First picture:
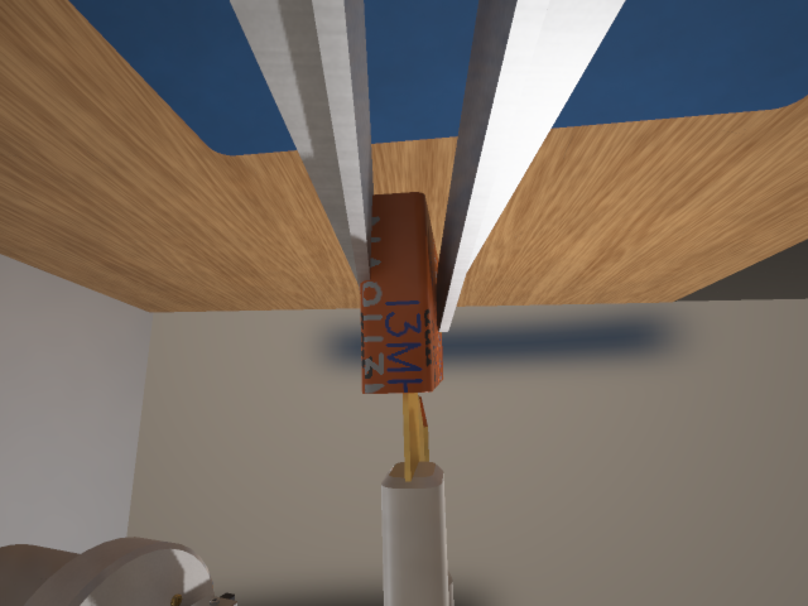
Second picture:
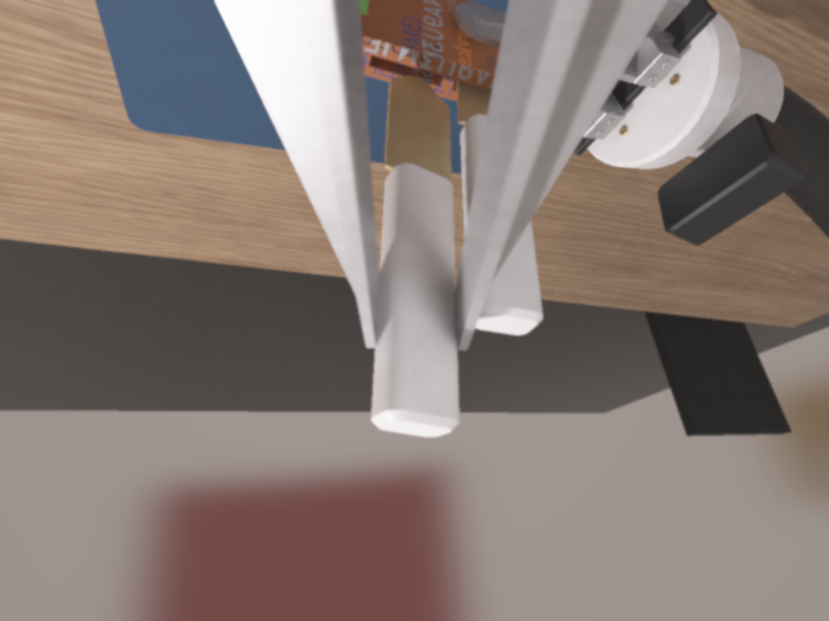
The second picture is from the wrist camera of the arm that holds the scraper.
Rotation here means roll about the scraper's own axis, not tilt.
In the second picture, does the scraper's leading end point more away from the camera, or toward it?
Away

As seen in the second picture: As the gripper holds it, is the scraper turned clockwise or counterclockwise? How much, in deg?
Clockwise, 29°
